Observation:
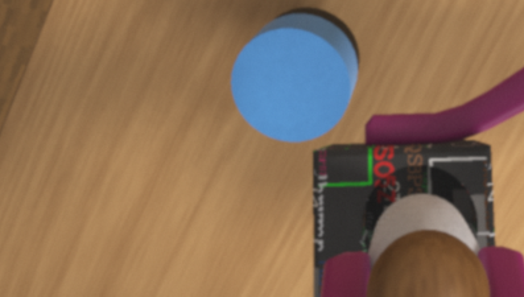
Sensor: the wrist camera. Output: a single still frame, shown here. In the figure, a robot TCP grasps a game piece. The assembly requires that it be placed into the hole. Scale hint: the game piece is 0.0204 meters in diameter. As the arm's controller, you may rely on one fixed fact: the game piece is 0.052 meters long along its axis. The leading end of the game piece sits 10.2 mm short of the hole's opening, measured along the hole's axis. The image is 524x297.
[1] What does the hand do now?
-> Move the game piece 2.5 mm toward the top of the picture. Then slide it straight in.

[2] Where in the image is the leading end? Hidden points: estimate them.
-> (421, 244)

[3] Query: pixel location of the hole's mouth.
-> (419, 224)

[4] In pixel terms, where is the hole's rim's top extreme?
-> (419, 164)

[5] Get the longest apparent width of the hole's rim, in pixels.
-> 121

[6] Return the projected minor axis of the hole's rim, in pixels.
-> 116

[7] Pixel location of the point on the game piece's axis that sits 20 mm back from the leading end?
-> (423, 263)

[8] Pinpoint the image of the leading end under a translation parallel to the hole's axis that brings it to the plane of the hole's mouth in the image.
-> (420, 236)
